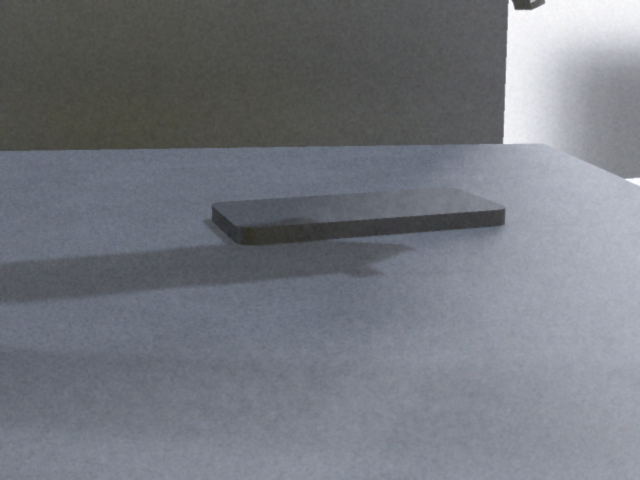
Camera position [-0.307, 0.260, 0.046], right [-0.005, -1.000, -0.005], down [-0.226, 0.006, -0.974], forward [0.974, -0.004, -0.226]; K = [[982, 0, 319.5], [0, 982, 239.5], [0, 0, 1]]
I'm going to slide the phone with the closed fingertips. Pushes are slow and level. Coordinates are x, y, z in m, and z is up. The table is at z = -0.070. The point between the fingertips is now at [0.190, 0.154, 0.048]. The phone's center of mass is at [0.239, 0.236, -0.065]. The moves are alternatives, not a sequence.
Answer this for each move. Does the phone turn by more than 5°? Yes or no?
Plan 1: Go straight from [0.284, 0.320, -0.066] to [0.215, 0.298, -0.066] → Yes
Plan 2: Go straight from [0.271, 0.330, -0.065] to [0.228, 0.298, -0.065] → Yes
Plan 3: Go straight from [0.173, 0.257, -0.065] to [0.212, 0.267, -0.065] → Yes
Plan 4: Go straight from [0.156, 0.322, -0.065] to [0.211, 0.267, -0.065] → No
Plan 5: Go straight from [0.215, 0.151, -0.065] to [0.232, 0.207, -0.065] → Yes
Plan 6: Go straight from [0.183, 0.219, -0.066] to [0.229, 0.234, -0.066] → No
